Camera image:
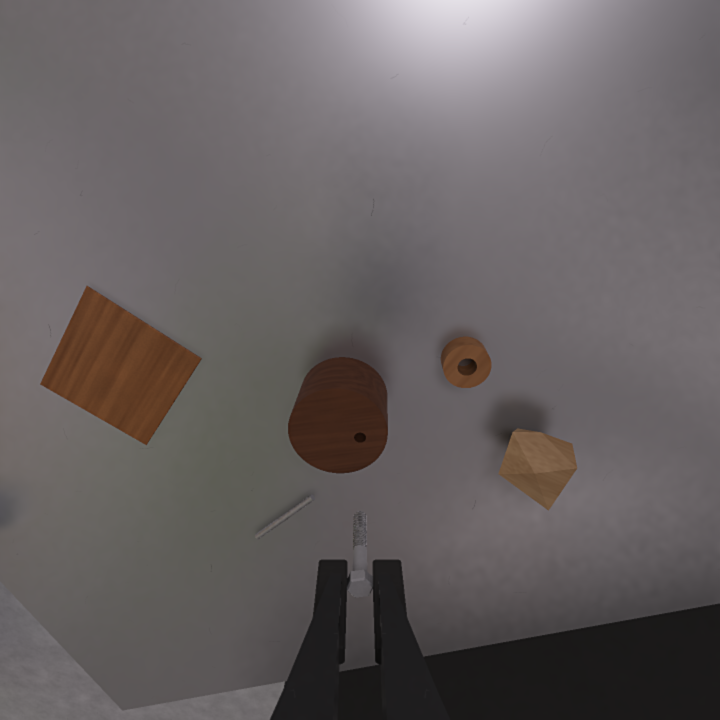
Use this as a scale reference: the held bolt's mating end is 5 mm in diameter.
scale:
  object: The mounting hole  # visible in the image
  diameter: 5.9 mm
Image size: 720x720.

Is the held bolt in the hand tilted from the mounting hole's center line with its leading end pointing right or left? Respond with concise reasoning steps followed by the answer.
Leading end at (360, 515)
30 mm back along its center line: (360, 580)
If it were straight, that would be at (355, 583)
The difference has a component of 4.6 px right
At about 3.13 px/mm, that's 4.6 / 3.13 = 1.5 mm
Its rear end leans asin(1.5 / 30) = 3° that way, so its leading end points left
So: left
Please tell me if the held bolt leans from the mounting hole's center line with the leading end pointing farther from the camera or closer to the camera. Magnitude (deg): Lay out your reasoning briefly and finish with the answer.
Leading end at (360, 515)
30 mm back along its center line: (360, 580)
If it were straight, that would be at (355, 583)
The difference has a component of 3.3 px closer to the camera
At about 2.21 px/mm, that's 3.3 / 2.21 = 1.5 mm
Its rear end leans asin(1.5 / 30) = 3° that way, so its leading end points farther from the camera
So: farther, 3°
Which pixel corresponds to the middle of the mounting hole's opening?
(360, 437)
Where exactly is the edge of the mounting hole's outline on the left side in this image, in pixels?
(354, 437)
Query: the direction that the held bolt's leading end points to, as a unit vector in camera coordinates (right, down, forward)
[0.00, -0.37, 0.93]
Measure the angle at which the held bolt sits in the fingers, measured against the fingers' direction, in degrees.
0°
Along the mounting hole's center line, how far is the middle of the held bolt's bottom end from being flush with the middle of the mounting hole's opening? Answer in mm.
54.4 mm
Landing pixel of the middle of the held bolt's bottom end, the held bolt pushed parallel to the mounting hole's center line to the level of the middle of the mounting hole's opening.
(365, 435)
